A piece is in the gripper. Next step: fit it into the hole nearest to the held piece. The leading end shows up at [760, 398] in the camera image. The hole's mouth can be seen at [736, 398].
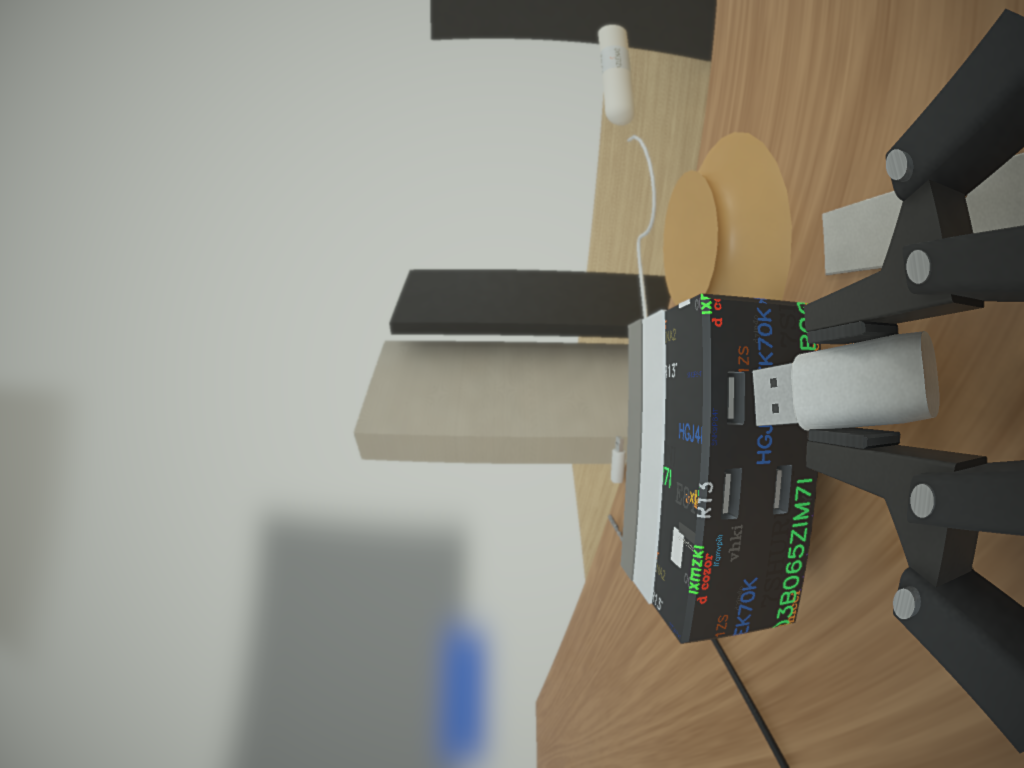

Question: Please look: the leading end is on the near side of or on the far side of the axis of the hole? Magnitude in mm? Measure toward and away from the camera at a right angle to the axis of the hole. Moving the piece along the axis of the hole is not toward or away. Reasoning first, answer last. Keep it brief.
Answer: Leading end at [760, 398], hole at [736, 398]
Gap along the axis ≈ 8.7 mm
Pushed straight in, it lands at [741, 397]
Its miss has a component of 5.0 px to the far side
Scale that way ≈ 3.56 px/mm
Offset = 5.0 / 3.56 = 1.4 mm
So: far side, 1.4 mm

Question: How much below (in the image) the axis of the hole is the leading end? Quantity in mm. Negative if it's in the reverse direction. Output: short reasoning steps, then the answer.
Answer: Leading end at [760, 398], hole at [736, 398]
Gap along the axis ≈ 8.7 mm
Pushed straight in, it lands at [741, 397]
Its miss has a component of 0.6 px toward the top of the picture
Scale that way ≈ 4.27 px/mm
Offset = 0.6 / 4.27 = 0.1 mm
So: -0.1

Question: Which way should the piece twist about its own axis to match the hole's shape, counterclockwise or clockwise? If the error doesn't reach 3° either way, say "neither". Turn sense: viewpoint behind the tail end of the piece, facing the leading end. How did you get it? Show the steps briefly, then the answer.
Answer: Across its leading end, its midline runs from [757, 370] to [761, 425]
Matched to the hole, that would run from [758, 370] to [761, 425]
So it's rolled about 1° counterclockwise
So: neither

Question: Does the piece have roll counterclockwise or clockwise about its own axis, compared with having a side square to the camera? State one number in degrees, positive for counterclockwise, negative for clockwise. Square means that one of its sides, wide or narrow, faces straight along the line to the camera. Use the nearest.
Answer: -4

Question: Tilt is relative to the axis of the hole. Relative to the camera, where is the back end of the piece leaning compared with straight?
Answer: Away from the camera

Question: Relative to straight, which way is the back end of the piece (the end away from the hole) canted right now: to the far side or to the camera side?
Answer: Far side

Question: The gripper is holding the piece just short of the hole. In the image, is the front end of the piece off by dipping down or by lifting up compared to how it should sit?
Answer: down
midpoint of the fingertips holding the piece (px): [826, 385]
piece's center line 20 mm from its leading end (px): [837, 387]
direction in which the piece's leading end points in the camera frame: [-0.35, 0.12, 0.93]
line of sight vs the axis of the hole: 29°
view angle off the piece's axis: 53°
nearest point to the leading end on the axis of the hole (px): [754, 398]
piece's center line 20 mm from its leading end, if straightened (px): [815, 399]
